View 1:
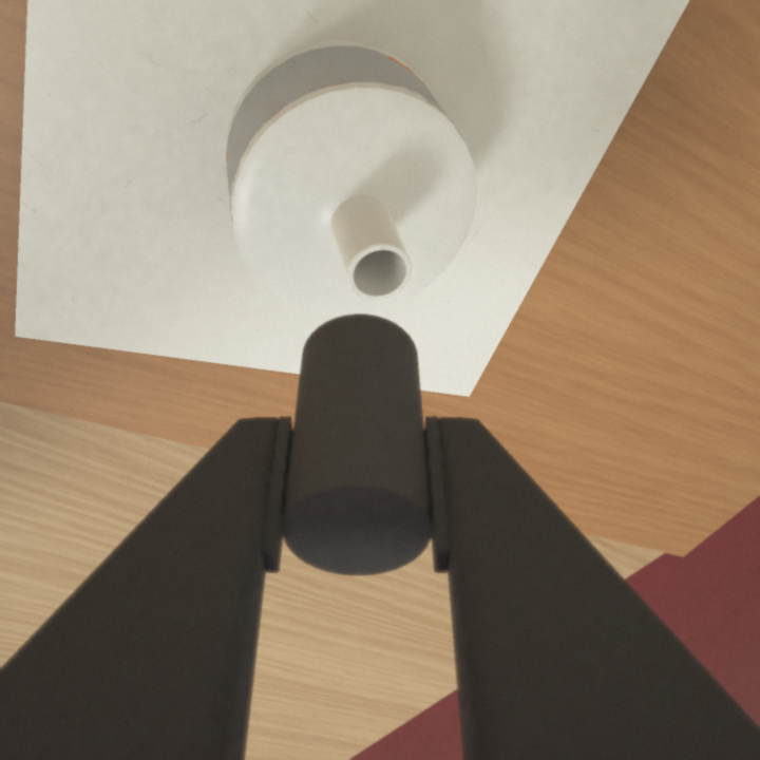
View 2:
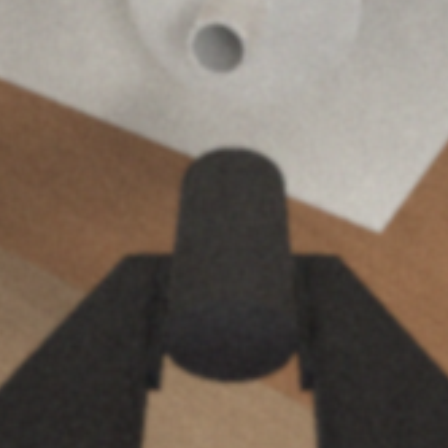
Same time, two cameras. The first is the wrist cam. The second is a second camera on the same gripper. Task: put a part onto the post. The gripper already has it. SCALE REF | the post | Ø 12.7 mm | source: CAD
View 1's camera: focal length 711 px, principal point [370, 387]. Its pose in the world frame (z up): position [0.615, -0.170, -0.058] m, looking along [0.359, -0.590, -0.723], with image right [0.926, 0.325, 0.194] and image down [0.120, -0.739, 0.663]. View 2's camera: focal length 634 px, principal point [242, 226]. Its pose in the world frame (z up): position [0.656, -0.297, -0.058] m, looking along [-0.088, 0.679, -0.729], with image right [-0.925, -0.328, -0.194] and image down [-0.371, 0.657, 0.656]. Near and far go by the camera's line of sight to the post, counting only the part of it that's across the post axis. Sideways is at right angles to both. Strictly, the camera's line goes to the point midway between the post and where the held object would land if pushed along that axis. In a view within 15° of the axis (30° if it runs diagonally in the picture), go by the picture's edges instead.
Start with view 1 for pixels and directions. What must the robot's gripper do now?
Swing the part's tail end 11 degrees right and 3 degrees to the far side, pivoting on its leading end. Move the part 8 mm right and 10 mm to the far side. Then push it straight on.
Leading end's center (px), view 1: [360, 359]
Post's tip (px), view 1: [379, 273]
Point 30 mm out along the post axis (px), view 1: [418, 376]
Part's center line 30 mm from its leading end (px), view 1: [357, 524]
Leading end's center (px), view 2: [233, 188]
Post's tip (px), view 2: [217, 49]
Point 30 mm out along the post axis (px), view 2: [176, 133]
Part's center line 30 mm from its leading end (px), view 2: [230, 336]
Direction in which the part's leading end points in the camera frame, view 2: [0.00, -0.67, 0.74]
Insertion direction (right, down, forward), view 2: [0.19, -0.66, 0.73]
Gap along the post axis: 33 mm
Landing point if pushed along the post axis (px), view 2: [266, 88]
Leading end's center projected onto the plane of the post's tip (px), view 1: [326, 244]
